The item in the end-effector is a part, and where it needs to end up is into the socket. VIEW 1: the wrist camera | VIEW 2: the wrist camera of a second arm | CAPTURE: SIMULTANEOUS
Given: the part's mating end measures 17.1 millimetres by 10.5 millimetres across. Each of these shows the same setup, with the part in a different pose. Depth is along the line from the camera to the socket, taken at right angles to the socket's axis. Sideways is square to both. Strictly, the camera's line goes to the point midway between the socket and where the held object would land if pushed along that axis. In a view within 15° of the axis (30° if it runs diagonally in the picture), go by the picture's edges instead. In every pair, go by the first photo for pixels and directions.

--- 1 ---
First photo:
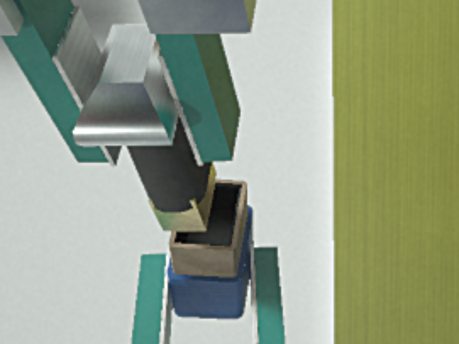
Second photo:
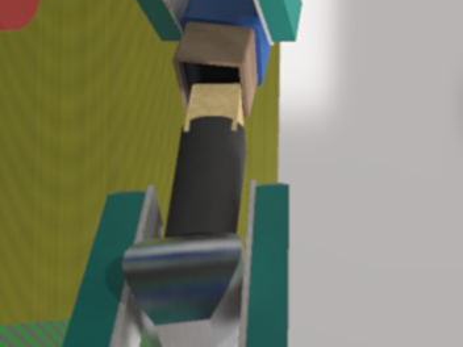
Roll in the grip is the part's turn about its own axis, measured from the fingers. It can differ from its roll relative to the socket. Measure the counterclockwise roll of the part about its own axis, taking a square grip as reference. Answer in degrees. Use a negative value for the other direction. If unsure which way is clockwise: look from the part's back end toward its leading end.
0
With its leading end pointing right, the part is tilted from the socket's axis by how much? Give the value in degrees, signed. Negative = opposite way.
9
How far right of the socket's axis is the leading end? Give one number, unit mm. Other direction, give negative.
-4.2
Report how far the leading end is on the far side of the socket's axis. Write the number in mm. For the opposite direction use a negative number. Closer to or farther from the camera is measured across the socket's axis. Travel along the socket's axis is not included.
-2.0
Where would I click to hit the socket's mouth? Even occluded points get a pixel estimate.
(209, 212)
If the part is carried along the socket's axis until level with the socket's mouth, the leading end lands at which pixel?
(193, 220)

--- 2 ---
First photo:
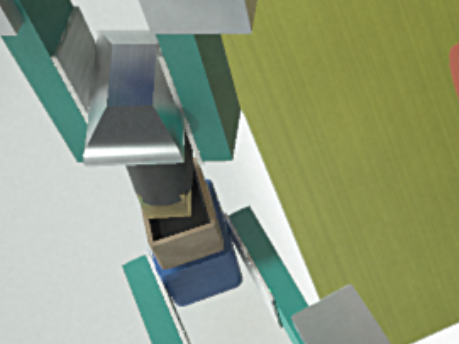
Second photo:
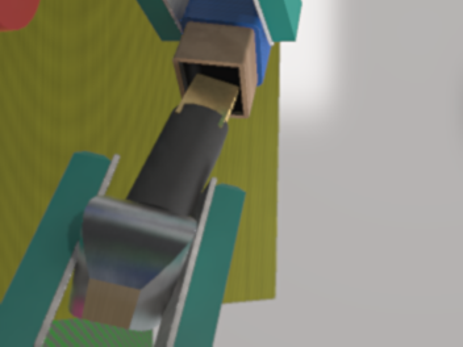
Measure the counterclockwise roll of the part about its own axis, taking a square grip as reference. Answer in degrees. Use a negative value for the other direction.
6
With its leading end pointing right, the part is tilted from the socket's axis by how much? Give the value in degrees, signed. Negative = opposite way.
-2
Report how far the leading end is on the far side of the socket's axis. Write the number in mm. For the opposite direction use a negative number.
2.4
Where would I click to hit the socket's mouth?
(174, 199)
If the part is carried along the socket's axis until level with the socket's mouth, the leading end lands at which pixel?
(172, 192)

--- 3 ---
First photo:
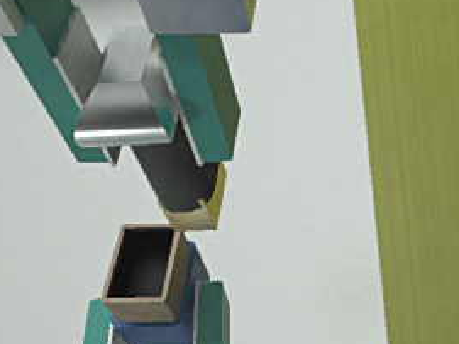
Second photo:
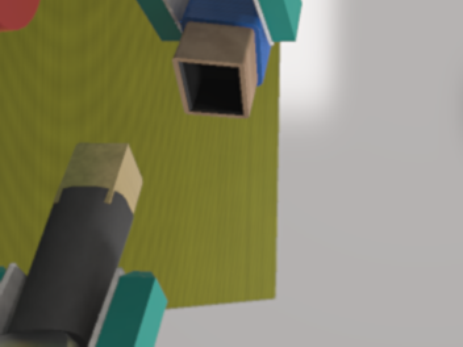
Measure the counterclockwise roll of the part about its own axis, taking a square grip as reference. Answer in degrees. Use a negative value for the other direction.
0
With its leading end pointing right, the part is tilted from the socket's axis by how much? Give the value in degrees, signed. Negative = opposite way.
3
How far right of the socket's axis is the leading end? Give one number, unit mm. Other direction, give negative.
19.5
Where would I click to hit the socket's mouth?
(142, 261)
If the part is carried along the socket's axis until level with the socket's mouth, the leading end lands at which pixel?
(217, 239)

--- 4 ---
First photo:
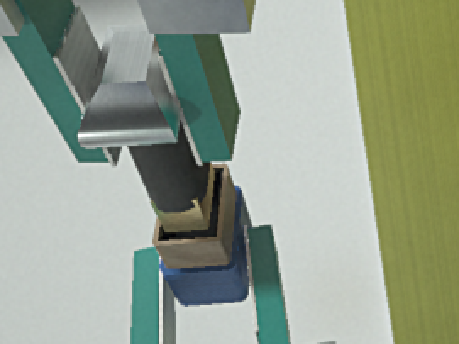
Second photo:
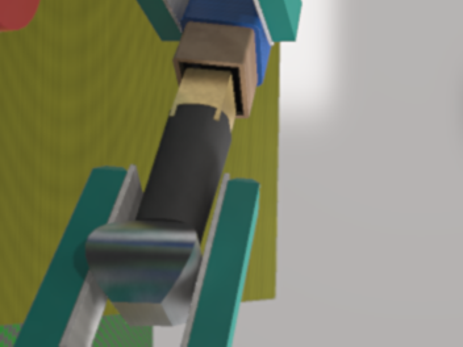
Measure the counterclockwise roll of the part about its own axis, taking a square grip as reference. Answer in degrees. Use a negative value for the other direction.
4
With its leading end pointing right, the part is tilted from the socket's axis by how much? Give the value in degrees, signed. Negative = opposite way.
0
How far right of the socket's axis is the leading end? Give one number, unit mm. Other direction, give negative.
-0.1
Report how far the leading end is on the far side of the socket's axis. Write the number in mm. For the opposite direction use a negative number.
-0.2
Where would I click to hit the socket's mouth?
(191, 202)
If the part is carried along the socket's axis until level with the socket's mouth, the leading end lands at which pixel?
(191, 203)

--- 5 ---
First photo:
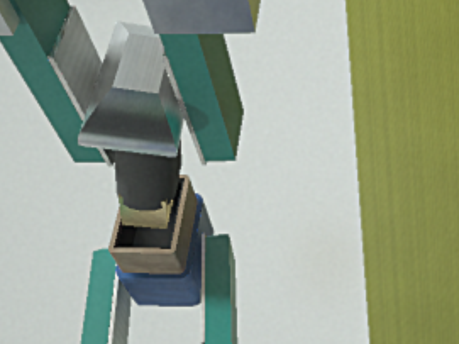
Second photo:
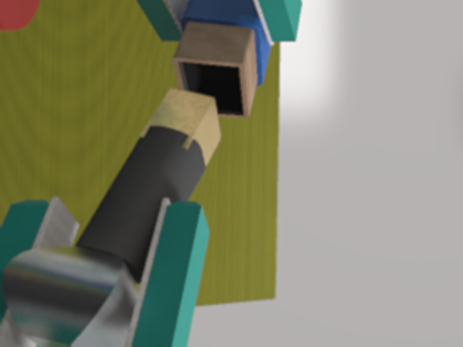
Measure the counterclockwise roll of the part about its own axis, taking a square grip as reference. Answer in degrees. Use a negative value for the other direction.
0
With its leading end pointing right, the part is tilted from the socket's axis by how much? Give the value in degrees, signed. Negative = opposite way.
-10
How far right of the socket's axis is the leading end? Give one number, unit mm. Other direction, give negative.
1.7
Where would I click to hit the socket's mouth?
(150, 211)
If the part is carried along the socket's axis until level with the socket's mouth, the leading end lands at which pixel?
(157, 211)
